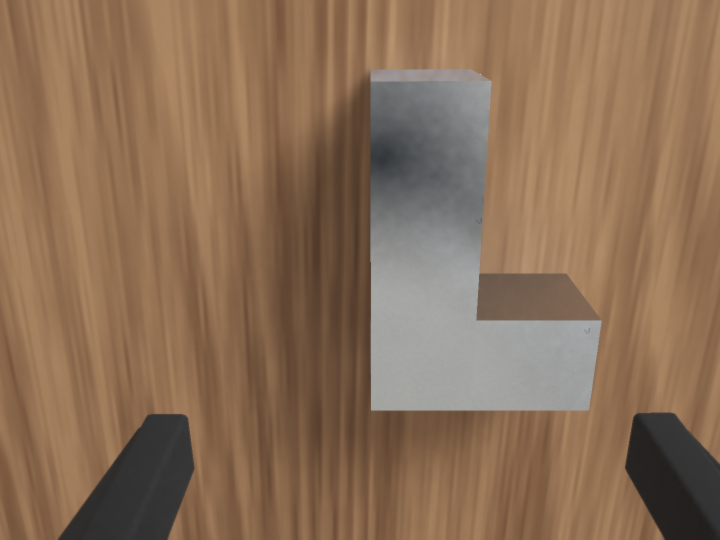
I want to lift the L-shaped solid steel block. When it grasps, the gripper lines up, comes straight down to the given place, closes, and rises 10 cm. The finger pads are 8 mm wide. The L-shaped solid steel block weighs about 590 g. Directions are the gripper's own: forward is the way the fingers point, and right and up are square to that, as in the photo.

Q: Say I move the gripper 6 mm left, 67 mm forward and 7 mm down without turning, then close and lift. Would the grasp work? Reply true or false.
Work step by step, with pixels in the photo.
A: Open fingertips: (238, 308) and (507, 307)
Their height above the table: 12 mm
Way in: a finger hits the L-shaped solid steel block at (550, 319).
Answer: false
